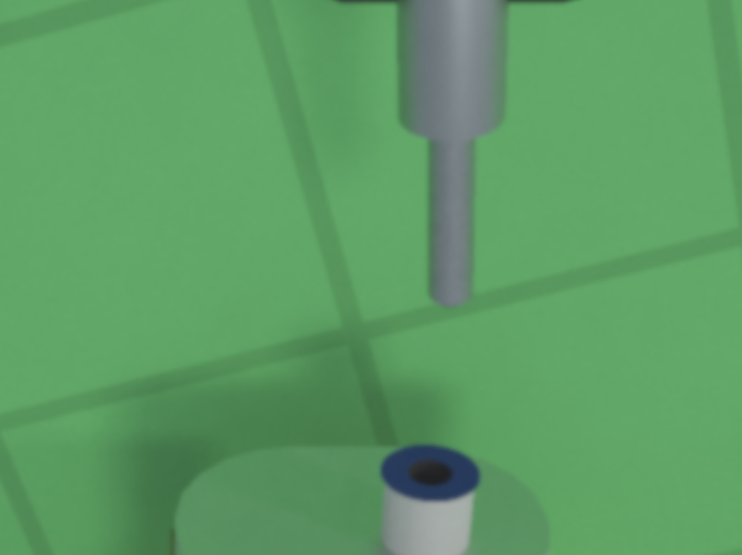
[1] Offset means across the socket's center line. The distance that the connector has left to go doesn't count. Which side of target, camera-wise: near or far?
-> Near.

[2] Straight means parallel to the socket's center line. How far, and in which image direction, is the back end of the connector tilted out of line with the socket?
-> 4° to the left

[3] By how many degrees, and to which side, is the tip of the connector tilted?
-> 4° to the right

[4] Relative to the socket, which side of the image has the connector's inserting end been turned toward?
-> Right

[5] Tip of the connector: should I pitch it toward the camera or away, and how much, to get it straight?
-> Toward, 5°

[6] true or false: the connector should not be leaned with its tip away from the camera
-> true

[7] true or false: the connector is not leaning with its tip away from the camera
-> false
